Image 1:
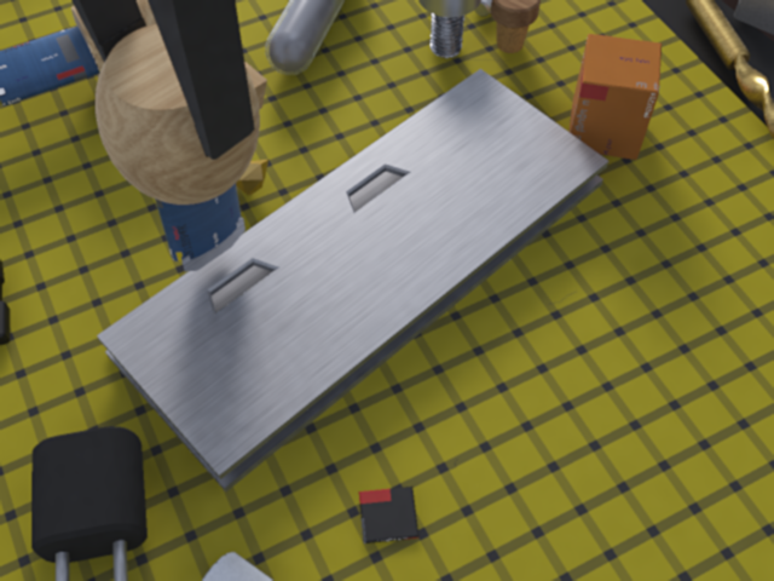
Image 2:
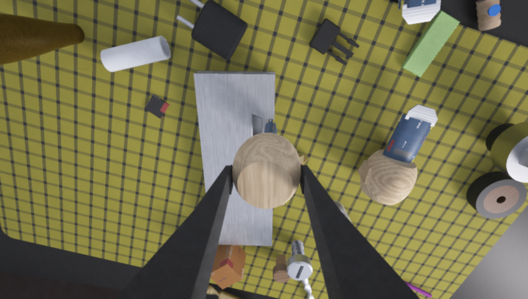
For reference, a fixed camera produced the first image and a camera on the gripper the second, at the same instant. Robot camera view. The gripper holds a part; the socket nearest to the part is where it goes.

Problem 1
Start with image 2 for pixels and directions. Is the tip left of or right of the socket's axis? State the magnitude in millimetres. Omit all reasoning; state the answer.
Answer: right, 14.5 mm
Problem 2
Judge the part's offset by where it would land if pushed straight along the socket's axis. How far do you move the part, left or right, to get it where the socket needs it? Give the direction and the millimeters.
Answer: 14.5 mm left
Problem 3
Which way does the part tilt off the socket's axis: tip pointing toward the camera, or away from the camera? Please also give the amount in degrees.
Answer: toward, 2 degrees
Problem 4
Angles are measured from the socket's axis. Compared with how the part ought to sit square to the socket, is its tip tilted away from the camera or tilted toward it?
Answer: Toward it
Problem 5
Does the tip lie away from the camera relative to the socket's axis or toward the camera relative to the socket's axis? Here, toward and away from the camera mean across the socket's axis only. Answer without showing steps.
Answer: toward
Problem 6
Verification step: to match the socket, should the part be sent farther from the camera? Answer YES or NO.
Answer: YES
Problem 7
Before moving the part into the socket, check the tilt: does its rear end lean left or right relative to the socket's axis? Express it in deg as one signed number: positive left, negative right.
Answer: 1
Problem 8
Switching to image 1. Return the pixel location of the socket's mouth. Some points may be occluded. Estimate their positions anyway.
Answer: (238, 282)
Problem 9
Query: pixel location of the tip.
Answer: (211, 254)
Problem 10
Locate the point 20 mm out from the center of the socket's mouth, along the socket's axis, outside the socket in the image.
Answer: (231, 253)
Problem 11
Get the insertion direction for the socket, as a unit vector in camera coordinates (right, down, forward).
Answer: [0.00, 0.54, 0.84]
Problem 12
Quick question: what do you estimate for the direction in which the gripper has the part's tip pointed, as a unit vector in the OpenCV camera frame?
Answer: [-0.03, 0.54, 0.84]
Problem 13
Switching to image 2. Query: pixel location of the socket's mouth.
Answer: (256, 128)
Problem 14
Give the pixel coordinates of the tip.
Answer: (271, 129)
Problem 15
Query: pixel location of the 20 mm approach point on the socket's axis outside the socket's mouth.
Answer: (255, 136)
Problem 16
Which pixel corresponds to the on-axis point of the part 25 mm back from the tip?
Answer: (270, 139)
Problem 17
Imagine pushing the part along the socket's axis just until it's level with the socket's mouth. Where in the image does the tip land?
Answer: (271, 127)
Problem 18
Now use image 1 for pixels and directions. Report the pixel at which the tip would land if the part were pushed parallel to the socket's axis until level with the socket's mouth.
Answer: (213, 262)
